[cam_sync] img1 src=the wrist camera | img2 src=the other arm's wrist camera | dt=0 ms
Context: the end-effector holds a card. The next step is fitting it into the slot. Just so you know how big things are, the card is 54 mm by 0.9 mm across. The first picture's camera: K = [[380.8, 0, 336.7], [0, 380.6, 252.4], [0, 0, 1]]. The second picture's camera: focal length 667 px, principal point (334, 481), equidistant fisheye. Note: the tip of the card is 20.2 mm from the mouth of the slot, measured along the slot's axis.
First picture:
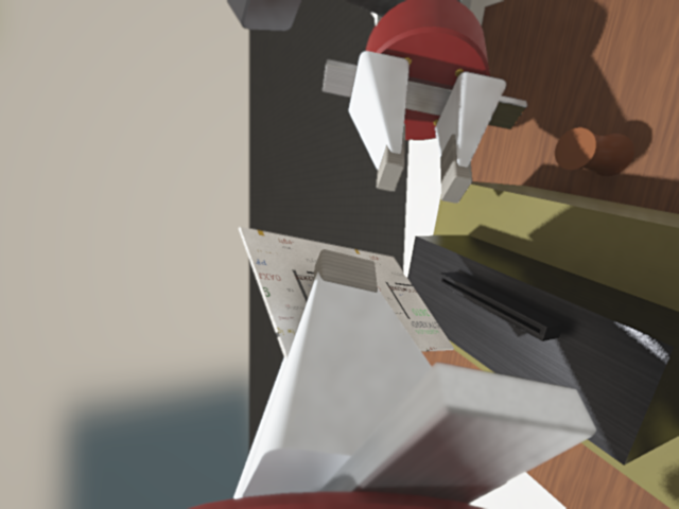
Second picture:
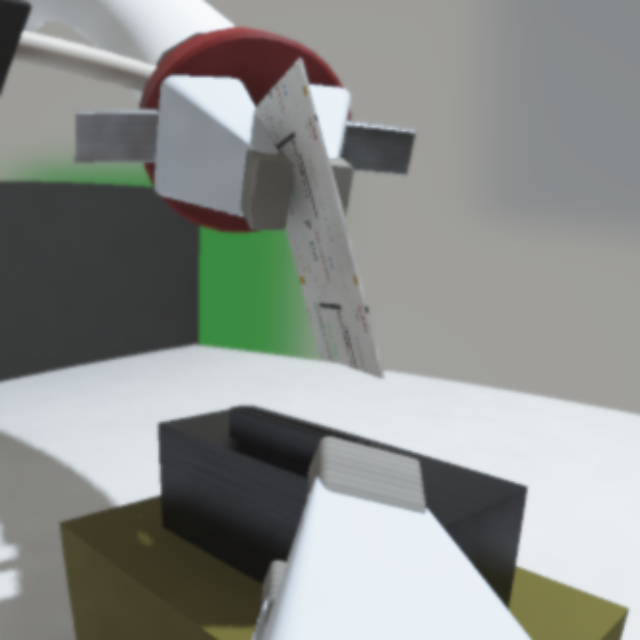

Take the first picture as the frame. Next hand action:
Swing the card's back end 6° down in the image and 16° away from the camera, pivoting on its tip. Turn it 27° counterclockwise, as seen from its back end. Shift the card 4.6 mm down in the image and 18.4 mm toward the camera. Then slide it straight in.
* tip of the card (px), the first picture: (420, 299)
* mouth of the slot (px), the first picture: (483, 302)
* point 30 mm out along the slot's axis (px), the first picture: (432, 308)
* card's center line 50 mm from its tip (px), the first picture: (342, 292)
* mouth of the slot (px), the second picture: (293, 422)
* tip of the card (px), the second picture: (348, 366)
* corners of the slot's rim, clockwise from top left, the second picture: (239, 407), (243, 406), (357, 440), (353, 441)
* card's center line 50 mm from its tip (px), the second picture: (306, 203)
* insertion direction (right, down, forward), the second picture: [-0.04, 0.94, 0.34]
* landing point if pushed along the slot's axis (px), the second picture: (345, 431)
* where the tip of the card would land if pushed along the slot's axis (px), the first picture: (452, 296)
